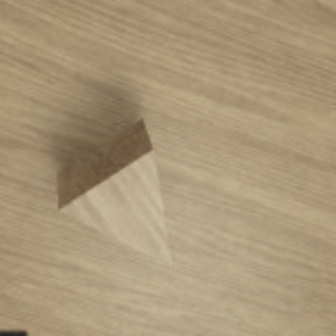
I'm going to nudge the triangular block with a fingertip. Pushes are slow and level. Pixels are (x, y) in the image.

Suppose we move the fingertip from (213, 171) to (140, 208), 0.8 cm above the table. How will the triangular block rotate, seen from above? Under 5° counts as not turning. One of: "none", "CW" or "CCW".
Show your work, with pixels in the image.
In the image, it goes mostly left.
The center of mass is at (124, 192). Projected to the push's height, it's at (122, 183).
The push's line passes below the center of mass.
Pushing left, below the center of mass, turns it clockwise.
Answer: CW
